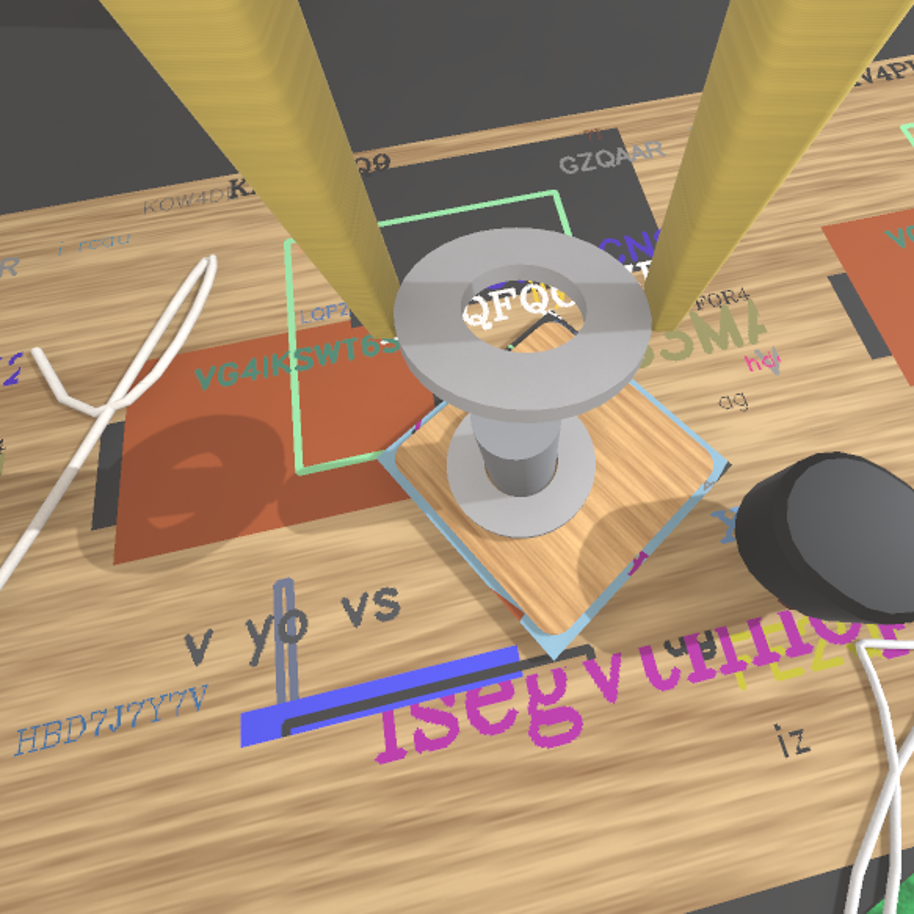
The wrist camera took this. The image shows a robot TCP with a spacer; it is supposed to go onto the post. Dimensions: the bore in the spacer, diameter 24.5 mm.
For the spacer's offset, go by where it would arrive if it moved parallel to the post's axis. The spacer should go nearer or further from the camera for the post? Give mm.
Nearer, 8.6 mm.

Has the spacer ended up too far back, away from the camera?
Yes

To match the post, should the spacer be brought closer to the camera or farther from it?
Closer

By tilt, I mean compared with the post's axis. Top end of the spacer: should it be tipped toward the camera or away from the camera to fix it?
toward

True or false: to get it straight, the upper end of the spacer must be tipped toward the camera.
True

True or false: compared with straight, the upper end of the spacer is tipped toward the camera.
False

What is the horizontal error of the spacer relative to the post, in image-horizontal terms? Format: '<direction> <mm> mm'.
right 3.2 mm

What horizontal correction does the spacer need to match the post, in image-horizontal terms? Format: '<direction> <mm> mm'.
left 3.2 mm

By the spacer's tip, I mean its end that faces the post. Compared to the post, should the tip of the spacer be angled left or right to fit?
Right.
